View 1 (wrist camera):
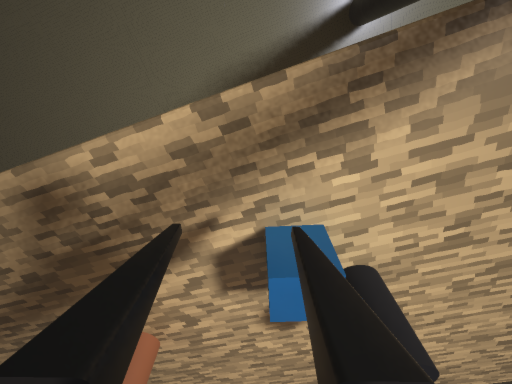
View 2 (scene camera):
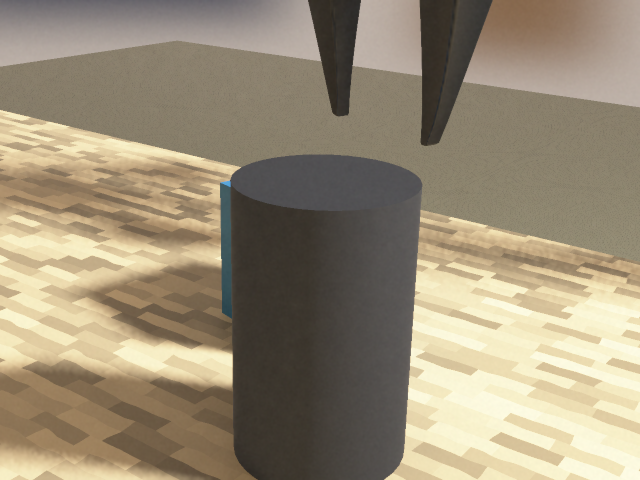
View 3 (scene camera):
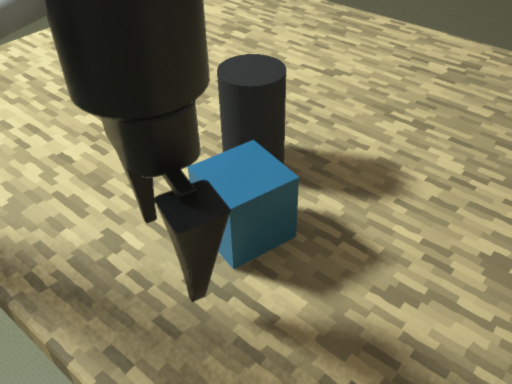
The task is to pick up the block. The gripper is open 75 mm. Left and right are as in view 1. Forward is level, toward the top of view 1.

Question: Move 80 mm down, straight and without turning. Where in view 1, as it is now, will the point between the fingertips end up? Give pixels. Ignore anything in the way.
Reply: (242, 177)

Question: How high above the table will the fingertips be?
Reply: -8 mm

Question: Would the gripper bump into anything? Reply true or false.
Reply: true
